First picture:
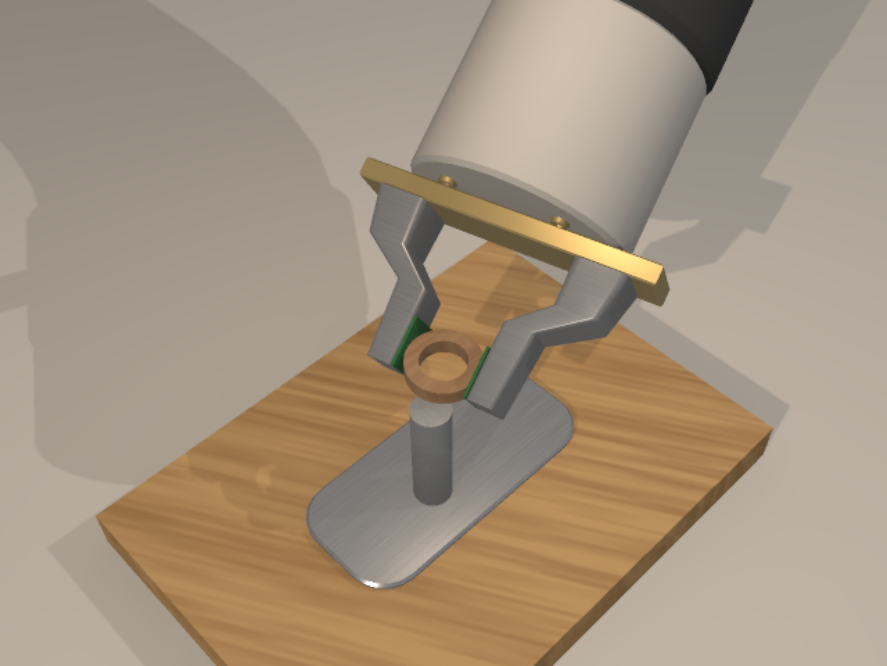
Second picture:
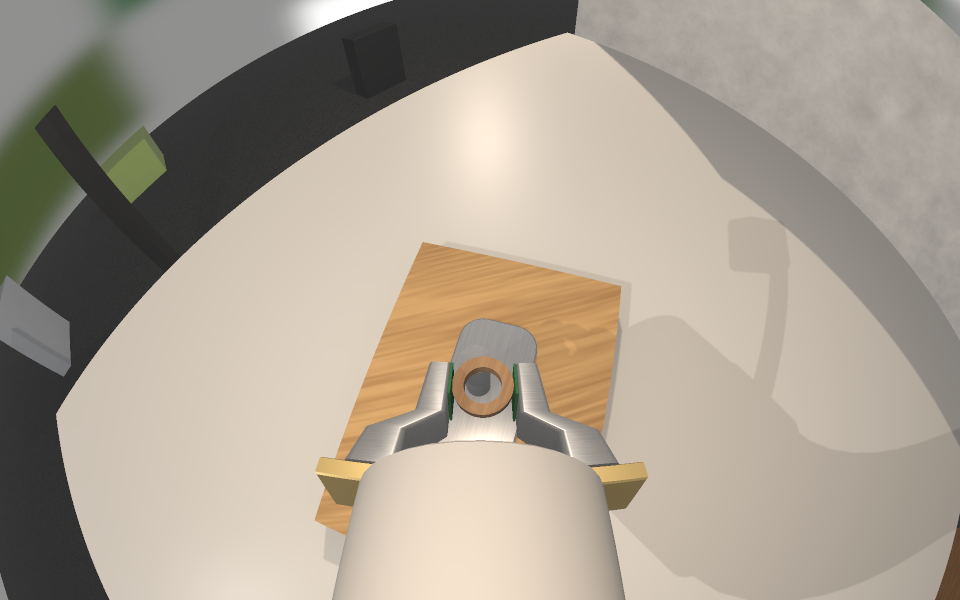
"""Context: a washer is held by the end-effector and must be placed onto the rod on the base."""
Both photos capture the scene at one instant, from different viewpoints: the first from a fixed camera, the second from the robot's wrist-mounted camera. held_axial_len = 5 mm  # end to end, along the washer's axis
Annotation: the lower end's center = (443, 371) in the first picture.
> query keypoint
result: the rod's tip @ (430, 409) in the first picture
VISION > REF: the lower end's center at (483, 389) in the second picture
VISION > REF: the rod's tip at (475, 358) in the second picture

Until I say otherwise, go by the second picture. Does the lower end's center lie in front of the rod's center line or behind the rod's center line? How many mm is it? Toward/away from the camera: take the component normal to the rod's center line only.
in front, 12 mm
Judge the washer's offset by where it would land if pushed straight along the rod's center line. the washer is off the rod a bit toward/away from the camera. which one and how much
toward, 12 mm
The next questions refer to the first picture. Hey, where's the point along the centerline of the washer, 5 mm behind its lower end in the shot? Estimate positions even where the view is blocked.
(443, 360)
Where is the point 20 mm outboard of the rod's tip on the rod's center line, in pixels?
(429, 361)
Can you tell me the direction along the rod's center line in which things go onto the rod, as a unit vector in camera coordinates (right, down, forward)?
[0.01, 0.66, 0.75]
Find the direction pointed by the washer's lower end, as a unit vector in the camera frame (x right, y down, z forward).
[0.01, 0.62, 0.78]
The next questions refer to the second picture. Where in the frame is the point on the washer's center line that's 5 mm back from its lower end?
(482, 385)
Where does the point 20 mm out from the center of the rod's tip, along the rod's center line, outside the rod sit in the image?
(473, 338)
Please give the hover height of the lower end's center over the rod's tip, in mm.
1 mm
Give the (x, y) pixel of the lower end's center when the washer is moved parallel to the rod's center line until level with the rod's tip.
(483, 389)
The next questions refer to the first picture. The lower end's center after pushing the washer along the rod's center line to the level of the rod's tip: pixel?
(443, 374)
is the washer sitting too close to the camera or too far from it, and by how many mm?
too far from the camera, 12 mm
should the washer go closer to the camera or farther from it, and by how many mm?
closer to the camera, 12 mm
